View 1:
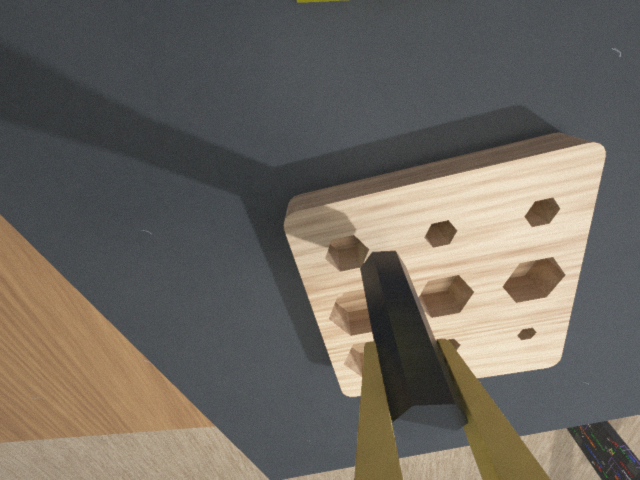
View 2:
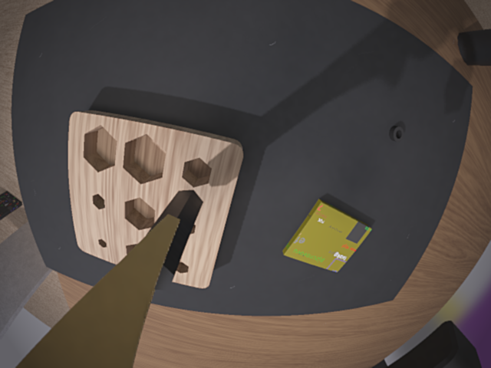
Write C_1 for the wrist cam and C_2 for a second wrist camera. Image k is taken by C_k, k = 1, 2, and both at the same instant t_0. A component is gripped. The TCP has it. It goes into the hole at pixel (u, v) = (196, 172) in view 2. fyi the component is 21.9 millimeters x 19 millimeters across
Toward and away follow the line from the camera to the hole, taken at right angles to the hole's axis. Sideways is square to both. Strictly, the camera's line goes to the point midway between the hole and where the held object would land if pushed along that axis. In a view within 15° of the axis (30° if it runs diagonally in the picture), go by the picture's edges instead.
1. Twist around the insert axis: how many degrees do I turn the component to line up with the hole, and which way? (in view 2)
11°, counterclockwise
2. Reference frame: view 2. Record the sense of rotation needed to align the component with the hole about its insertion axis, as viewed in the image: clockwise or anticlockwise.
anticlockwise
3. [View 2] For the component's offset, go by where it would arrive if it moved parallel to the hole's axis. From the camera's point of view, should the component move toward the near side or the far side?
Toward the near side.
